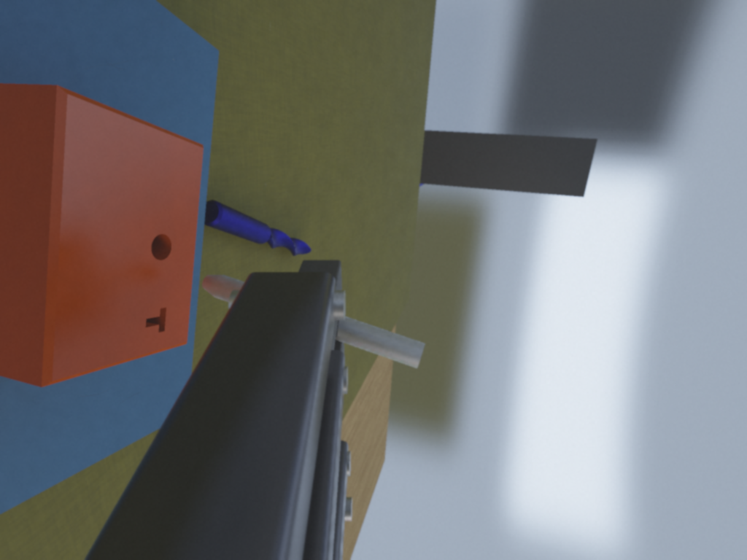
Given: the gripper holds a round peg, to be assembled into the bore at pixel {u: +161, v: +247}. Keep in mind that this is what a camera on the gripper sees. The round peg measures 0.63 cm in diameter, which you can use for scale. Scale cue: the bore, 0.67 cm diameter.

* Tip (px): [206, 281]
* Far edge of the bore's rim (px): [171, 249]
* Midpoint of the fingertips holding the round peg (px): [324, 309]
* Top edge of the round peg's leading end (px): [209, 274]
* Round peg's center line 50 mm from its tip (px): [384, 343]
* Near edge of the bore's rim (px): [151, 245]
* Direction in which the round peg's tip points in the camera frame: [-0.94, -0.30, 0.15]
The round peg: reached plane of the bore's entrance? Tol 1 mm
No
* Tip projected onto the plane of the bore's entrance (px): [178, 277]
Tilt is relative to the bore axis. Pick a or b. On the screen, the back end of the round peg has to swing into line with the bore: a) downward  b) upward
b
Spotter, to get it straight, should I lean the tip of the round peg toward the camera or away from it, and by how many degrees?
Away from the camera, 6°
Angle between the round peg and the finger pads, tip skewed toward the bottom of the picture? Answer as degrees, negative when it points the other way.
-11
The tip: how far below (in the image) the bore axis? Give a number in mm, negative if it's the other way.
+7.0
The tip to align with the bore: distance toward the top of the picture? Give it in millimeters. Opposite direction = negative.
+7.0
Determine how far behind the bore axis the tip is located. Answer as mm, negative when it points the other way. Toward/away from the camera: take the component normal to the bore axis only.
+7.8
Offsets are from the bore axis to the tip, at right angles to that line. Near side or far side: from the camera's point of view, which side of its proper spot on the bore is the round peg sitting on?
Far side
